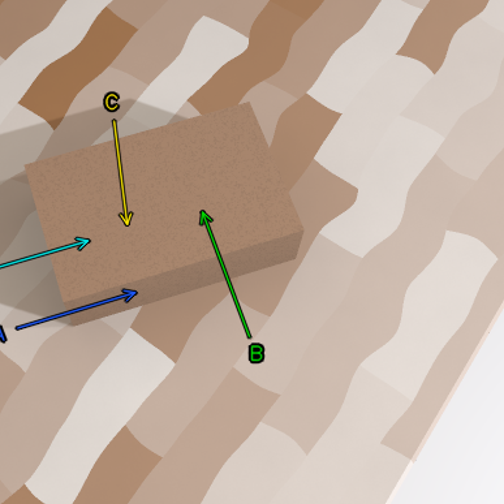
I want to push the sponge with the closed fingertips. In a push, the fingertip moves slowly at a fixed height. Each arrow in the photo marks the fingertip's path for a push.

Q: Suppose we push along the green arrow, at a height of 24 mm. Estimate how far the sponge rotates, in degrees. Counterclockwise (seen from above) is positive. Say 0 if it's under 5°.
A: 21
